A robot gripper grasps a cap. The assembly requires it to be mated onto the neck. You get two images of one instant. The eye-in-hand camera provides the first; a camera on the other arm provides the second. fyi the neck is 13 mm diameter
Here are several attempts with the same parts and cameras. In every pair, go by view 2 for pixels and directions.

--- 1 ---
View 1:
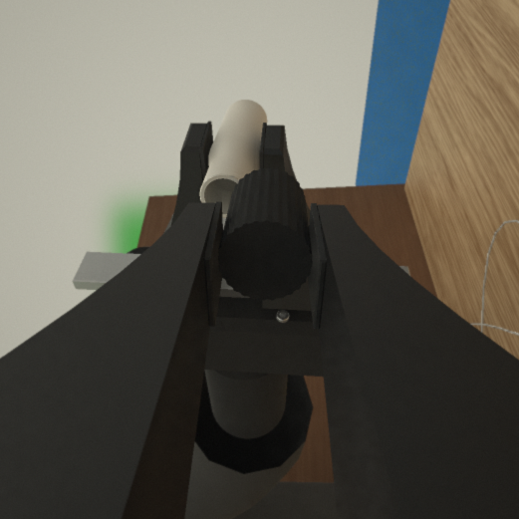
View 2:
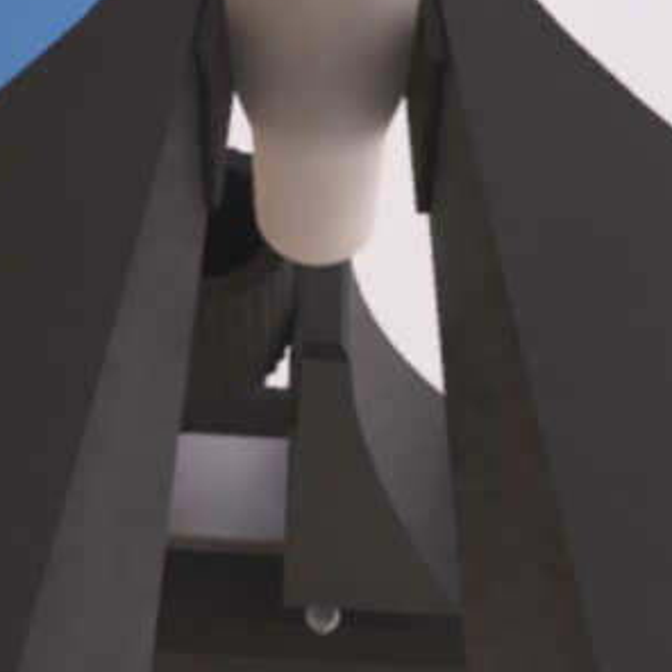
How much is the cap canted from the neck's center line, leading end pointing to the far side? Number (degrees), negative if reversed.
-3
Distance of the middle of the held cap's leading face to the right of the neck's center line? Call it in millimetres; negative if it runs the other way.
-12
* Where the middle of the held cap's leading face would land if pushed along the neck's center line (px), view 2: (208, 202)

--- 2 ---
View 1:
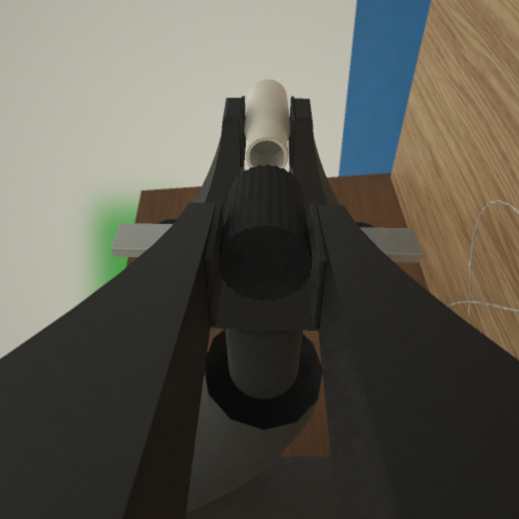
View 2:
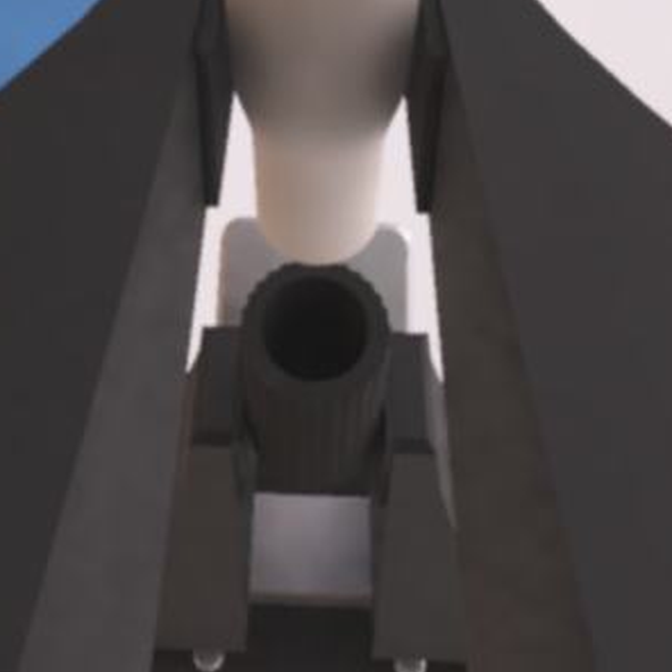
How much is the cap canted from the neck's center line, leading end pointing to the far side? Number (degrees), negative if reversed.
0
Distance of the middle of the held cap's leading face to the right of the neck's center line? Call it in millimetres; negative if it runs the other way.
0
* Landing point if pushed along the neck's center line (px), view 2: (317, 210)

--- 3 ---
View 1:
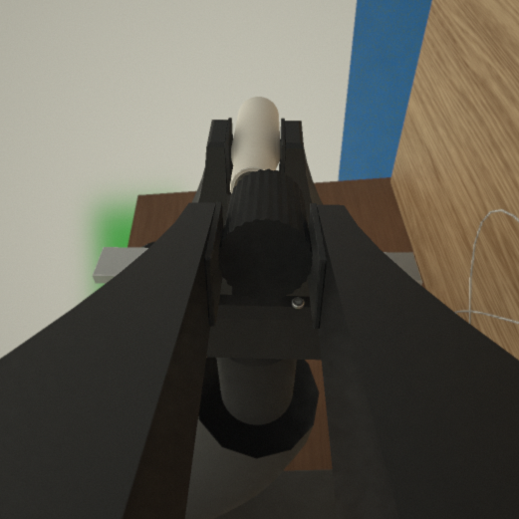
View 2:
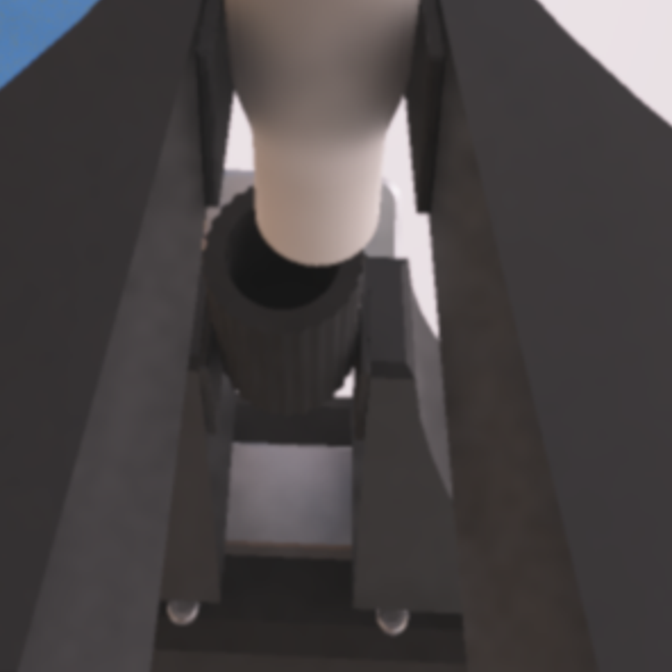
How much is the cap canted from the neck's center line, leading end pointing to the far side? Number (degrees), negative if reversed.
-5
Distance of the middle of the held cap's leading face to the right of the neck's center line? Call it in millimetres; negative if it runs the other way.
-4
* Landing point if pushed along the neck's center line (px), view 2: (281, 195)
